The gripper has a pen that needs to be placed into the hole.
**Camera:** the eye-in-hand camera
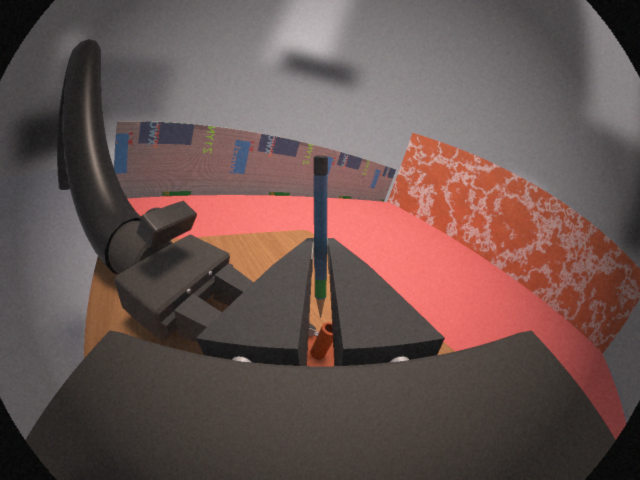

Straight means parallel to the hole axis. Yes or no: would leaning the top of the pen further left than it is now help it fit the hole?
no
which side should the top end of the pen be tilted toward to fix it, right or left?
right
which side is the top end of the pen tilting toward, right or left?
left
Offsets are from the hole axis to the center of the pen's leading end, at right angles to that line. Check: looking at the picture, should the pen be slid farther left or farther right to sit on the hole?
Farther right
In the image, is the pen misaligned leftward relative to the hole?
Yes
